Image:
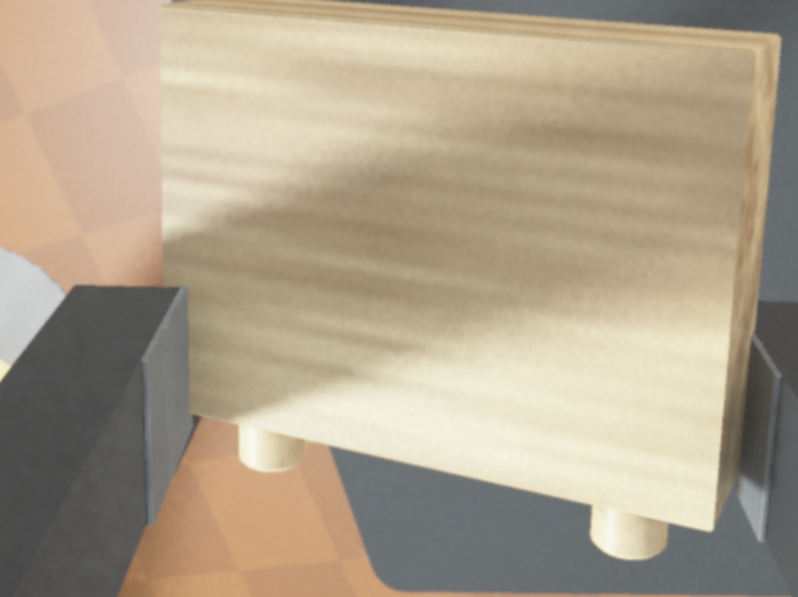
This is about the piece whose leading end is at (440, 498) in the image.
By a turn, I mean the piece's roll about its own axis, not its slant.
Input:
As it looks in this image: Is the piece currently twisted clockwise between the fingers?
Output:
yes
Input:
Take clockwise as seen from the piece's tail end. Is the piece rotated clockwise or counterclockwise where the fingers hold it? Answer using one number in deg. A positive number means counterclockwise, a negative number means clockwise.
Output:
-23
